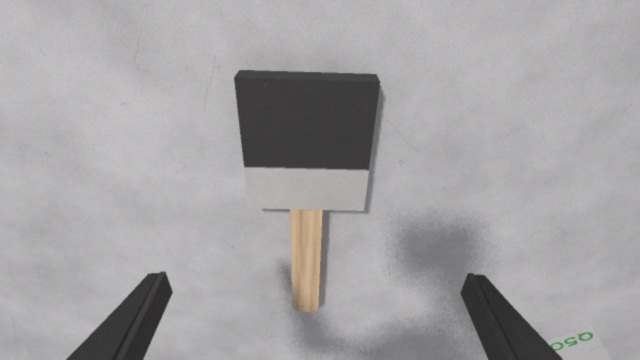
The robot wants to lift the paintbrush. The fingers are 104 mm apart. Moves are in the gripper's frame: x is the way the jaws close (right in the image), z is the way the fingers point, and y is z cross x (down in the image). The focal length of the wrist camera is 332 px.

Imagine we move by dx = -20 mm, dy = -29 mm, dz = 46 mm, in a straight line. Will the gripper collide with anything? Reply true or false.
false

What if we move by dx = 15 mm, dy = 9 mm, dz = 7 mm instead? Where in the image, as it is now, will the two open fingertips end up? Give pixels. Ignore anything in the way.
[221, 283] and [490, 284]

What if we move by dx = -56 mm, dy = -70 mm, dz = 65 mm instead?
[47, 33] and [308, 35]

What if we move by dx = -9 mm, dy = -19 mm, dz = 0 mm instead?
[128, 241] and [450, 243]

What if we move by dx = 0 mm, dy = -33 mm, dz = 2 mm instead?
[145, 203] and [488, 205]
